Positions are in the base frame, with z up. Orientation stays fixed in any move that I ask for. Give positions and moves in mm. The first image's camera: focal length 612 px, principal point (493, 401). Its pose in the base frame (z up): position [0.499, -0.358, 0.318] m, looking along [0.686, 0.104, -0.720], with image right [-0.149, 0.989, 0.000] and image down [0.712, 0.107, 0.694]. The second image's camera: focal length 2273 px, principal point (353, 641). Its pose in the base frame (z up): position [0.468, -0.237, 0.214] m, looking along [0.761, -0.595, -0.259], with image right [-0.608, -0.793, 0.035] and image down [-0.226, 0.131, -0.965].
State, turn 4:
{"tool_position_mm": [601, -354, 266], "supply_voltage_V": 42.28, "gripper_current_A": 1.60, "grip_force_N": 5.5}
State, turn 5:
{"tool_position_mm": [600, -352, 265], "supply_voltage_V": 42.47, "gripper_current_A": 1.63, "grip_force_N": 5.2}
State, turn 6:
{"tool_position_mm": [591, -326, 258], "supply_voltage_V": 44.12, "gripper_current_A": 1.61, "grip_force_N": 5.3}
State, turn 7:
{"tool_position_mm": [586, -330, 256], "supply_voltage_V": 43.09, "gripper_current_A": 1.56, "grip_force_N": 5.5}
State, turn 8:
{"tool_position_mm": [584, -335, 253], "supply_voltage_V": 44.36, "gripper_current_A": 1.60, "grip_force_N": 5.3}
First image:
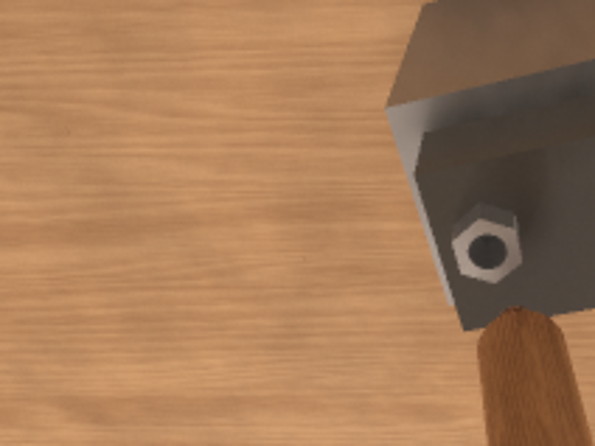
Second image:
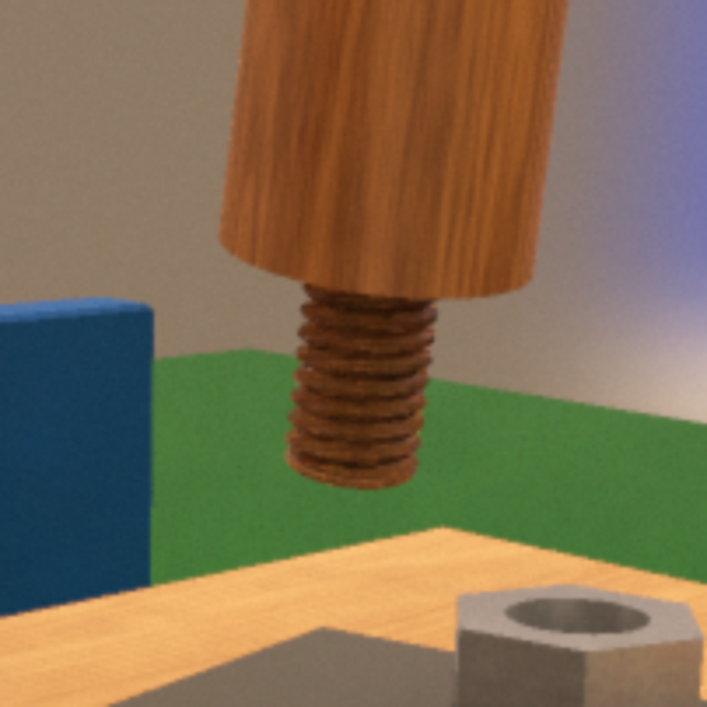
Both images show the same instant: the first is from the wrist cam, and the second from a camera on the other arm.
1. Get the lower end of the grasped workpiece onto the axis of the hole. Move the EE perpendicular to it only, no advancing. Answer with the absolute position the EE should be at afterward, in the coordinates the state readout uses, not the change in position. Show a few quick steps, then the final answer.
Now at [584, -335, 253]
Move by [-14, -10, 0]
x: 584 - 14 = 570
y: -335 - 10 = -345
z: 253 + 0 = 253
So: [570, -345, 253]
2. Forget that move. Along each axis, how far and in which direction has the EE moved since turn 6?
[-7, -9, -5]
